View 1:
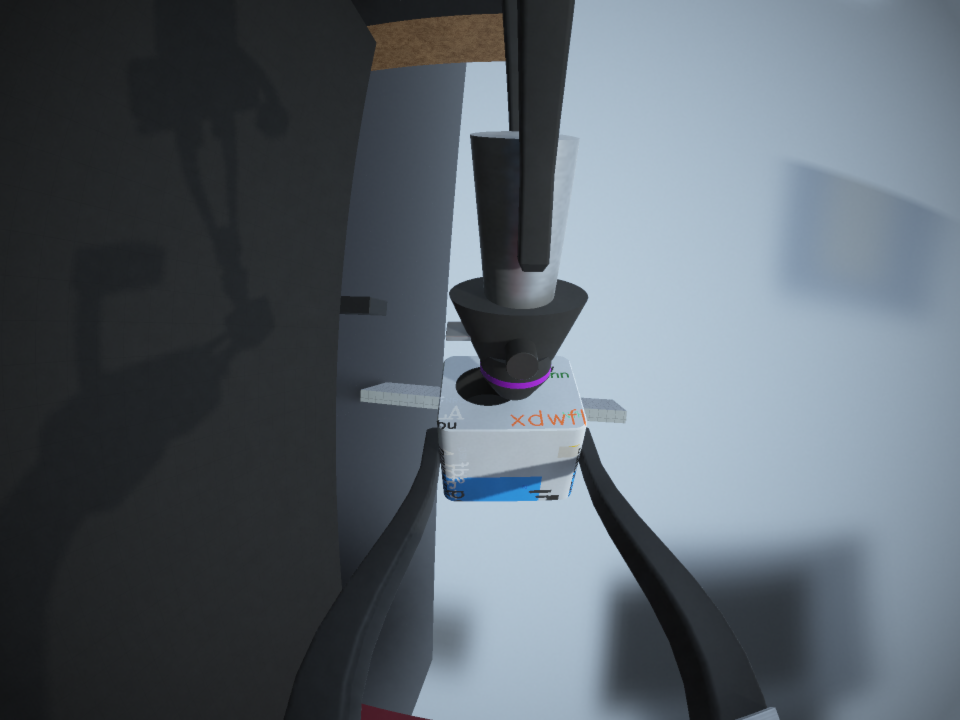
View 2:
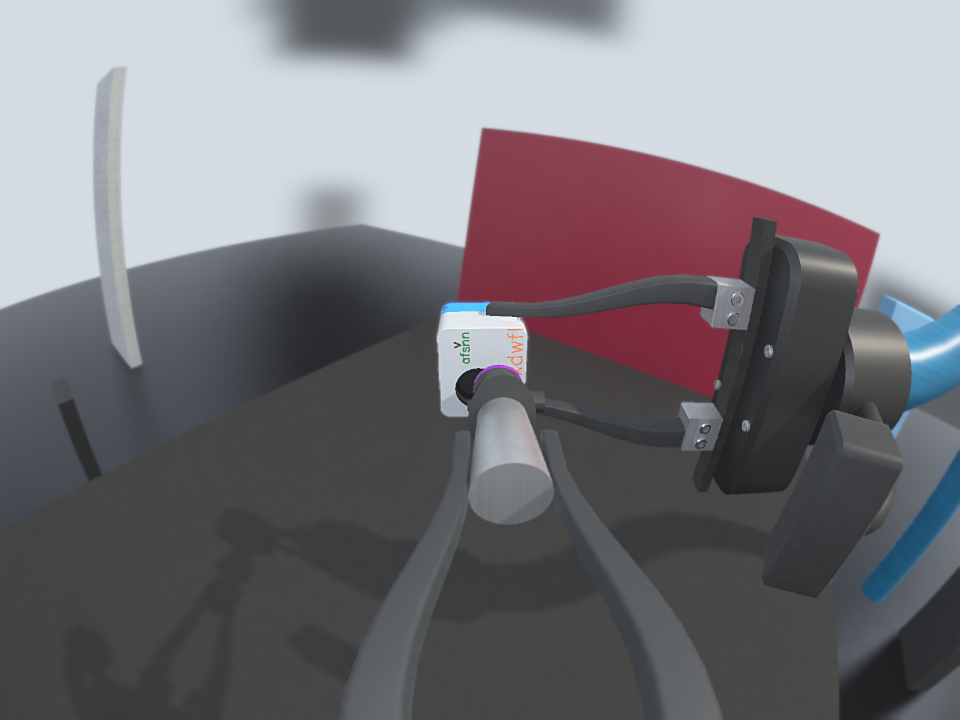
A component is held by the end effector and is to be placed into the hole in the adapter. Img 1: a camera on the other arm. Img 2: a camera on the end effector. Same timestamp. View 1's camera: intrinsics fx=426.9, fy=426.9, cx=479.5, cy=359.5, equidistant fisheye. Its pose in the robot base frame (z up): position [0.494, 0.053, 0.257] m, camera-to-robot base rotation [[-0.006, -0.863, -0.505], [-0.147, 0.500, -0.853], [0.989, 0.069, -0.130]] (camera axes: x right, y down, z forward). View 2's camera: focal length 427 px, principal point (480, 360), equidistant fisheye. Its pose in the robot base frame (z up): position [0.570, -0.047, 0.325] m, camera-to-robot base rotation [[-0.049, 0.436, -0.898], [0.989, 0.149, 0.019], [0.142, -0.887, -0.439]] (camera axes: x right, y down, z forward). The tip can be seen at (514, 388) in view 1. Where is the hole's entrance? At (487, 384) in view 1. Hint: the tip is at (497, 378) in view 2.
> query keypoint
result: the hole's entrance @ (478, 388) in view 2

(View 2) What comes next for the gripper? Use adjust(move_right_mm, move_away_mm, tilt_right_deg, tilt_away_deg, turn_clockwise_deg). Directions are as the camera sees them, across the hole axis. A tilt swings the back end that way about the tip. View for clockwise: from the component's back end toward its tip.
adjust(-7.3, 6.1, 0, 0, 0)
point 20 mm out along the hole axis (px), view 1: (488, 320)
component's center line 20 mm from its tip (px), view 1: (518, 319)
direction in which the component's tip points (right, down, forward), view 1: [0.00, 0.83, 0.56]
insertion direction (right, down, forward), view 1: [0.00, 0.83, 0.56]
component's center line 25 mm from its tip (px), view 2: (501, 415)
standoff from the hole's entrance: 4 mm
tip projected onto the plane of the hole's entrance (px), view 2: (496, 373)
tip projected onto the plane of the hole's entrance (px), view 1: (513, 401)

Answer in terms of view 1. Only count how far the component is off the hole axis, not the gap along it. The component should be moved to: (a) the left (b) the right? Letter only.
a

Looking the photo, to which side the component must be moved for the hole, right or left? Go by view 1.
Left
